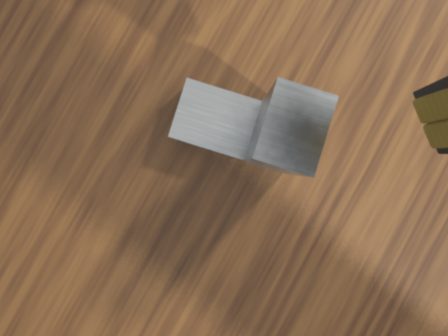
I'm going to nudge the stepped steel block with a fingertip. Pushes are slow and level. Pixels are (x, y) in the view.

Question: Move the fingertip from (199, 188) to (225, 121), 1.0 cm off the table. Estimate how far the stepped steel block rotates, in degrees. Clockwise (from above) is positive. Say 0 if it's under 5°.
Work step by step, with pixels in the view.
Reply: In the view, it goes mostly up.
The center of mass is at (261, 130). Projected to the push's height, it's at (258, 133).
The push's line passes left of the center of mass.
Pushing up, left of the center of mass, turns it clockwise.
Answer: 44
